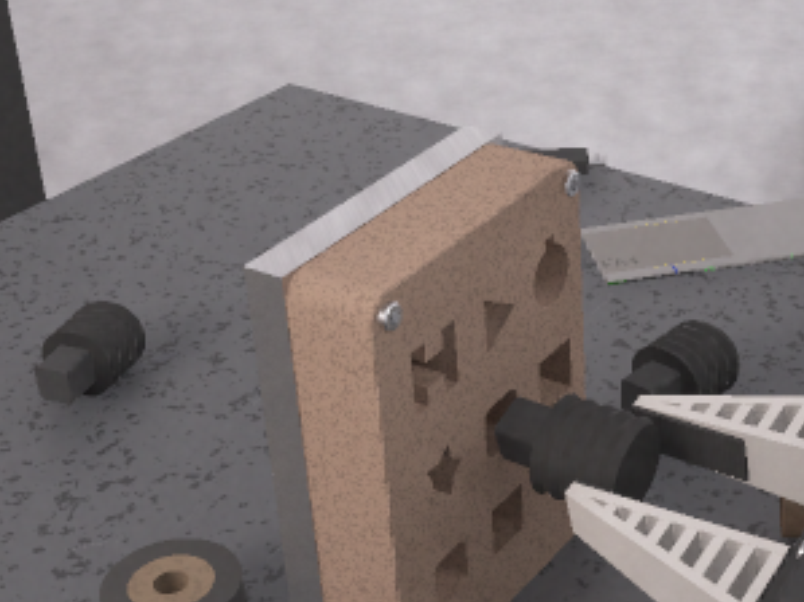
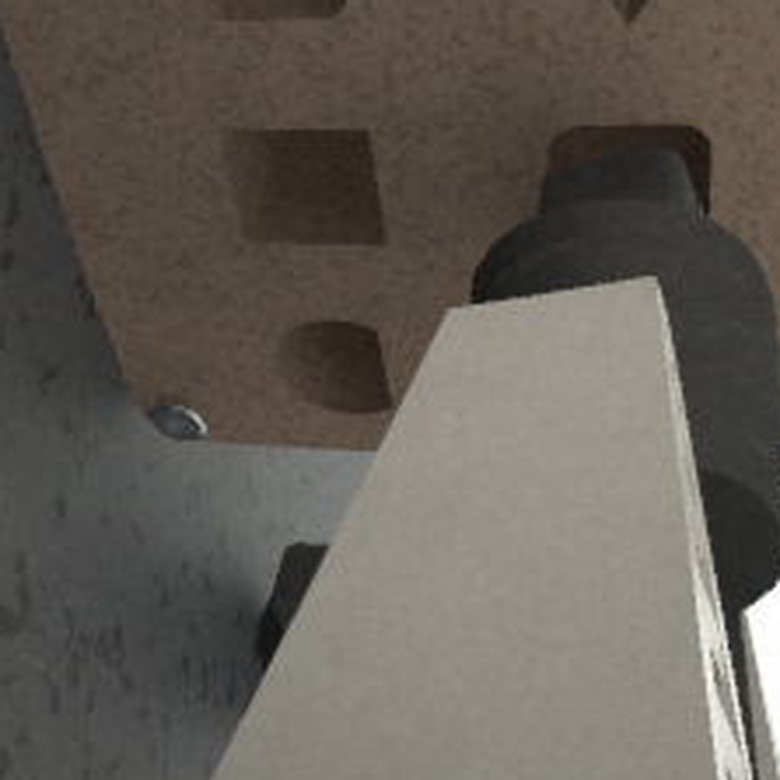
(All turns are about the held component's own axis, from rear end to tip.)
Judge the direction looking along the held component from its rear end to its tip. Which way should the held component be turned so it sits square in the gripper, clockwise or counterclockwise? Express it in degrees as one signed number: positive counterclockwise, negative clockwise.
-5
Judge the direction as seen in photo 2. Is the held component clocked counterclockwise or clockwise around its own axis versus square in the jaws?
counterclockwise
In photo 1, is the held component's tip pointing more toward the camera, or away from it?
away
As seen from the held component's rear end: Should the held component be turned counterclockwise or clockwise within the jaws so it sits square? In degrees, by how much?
5 deg clockwise
